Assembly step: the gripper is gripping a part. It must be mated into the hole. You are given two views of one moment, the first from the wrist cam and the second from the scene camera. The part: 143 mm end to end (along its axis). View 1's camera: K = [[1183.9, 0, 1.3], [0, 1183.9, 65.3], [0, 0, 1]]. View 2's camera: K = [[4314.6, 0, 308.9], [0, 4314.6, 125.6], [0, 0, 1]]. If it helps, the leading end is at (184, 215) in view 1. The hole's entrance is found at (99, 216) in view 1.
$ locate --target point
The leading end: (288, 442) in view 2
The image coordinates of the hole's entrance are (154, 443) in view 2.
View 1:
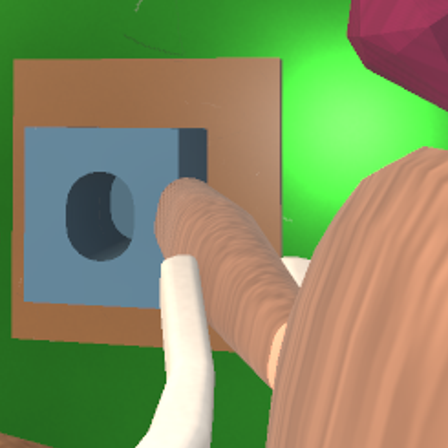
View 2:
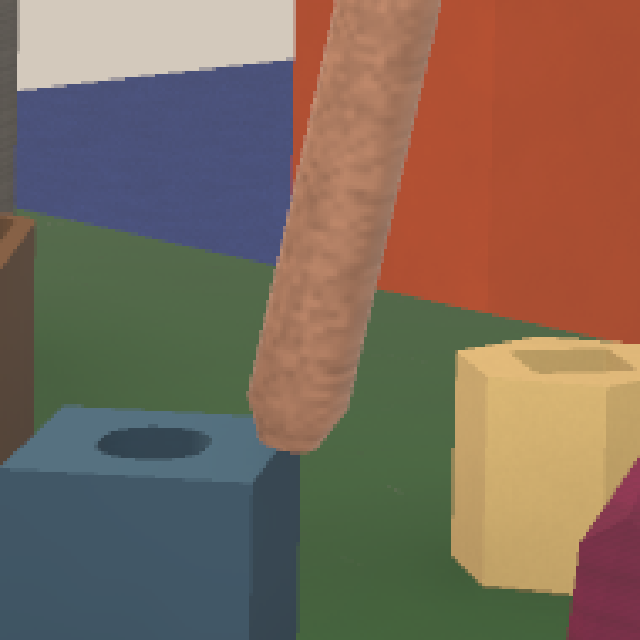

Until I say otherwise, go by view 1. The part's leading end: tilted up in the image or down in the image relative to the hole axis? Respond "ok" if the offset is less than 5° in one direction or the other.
ok

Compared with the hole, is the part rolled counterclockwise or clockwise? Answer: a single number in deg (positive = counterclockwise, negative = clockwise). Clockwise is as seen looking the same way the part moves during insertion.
-12

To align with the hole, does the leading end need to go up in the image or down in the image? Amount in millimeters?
0 mm

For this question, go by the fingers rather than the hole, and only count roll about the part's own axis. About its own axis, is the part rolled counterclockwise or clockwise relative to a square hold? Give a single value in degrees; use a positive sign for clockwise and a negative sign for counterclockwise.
12

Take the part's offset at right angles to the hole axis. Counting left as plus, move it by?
13 mm

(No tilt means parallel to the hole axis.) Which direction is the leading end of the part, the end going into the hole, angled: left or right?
left

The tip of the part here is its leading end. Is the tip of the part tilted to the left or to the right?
The tip is tilted to the left.
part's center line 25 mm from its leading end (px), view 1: (197, 232)
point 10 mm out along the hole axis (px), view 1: (85, 221)
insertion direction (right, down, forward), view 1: [0.28, 0.05, 0.96]
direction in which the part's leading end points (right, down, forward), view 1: [0.08, 0.04, 1.00]
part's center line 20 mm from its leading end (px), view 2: (334, 239)
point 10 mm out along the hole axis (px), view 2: (155, 339)
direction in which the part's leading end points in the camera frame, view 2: [-0.21, 0.96, 0.20]
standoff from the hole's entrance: 1 mm
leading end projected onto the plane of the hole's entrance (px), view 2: (288, 449)
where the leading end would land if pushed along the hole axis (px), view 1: (184, 214)

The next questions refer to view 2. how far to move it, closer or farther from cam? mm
farther, 2 mm

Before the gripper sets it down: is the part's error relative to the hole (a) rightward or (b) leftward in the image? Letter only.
a

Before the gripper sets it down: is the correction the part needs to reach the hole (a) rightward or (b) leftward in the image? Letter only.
b
